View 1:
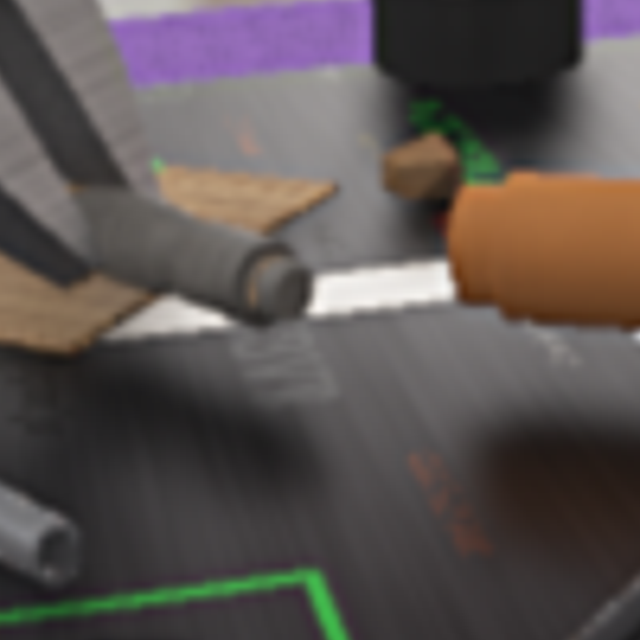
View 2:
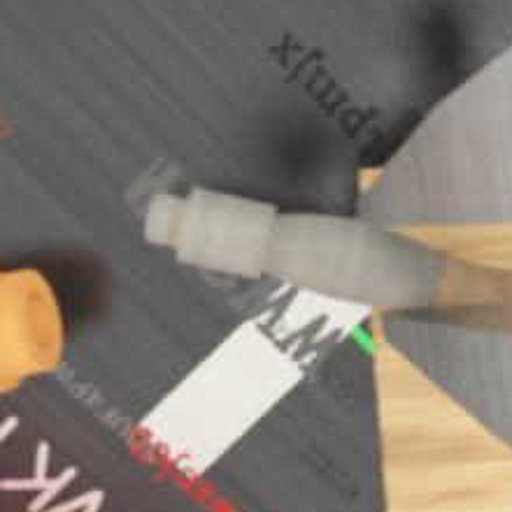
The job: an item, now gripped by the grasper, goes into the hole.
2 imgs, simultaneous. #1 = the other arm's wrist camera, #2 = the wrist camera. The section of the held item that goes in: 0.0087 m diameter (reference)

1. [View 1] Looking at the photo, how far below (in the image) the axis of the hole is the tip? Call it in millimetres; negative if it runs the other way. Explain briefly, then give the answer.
Tip at [295, 294], hole at [467, 245]
Gap along the axis ≈ 21.6 mm
Pushed straight in, it lands at [439, 305]
Its miss has a component of 61.9 px toward the bottom of the picture
Scale that way ≈ 7.13 px/mm
Offset = 61.9 / 7.13 = 8.7 mm
Answer: 8.7
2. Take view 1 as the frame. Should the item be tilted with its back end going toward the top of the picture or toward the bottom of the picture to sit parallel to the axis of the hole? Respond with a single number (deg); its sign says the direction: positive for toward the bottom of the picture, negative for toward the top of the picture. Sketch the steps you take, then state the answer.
Tip at [295, 294]
30 mm back along its center line: [162, 249]
If it were straight, that would be at [108, 278]
The difference has a component of 33.2 px toward the top of the picture
At about 6.72 px/mm, that's 33.2 / 6.72 = 4.9 mm
Its back end leans asin(4.9 / 30) = 9° that way, so its tip points toward the bottom of the picture
Answer: 9
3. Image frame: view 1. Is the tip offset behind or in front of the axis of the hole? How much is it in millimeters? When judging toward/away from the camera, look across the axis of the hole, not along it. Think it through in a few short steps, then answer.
View 1: tip at [295, 294], hole at [467, 245]
View 2: tip at [153, 217], hole at [39, 319]
Let g be the gap along the axis, d the offset away from view 1's camera, and s the offset downward in view 1
s ≈ 8.7 mm
In view 1 it looks 23.8 mm out along the axis: 0.95 g - 0.31 d = 23.8
In view 2 it looks -13.4 mm across the axis (down is positive): 0.87 d - 0.49 s = -13.4
Solving: g = 21.6 mm, d = -10.5 mm
Answer: in front, 10.5 mm
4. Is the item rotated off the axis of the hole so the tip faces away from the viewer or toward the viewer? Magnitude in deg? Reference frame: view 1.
toward, 23°
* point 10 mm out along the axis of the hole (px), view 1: [401, 240]
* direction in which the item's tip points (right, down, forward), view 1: [0.79, 0.15, -0.60]
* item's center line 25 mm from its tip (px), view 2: [294, 248]
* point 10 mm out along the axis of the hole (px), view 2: [98, 307]
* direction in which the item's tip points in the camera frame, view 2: [-0.97, -0.22, -0.09]
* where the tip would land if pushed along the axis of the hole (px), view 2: [28, 242]
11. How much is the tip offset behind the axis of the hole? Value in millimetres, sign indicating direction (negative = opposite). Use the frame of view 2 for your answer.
3.2
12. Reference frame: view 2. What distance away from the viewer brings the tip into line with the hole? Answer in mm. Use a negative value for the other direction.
-3.2
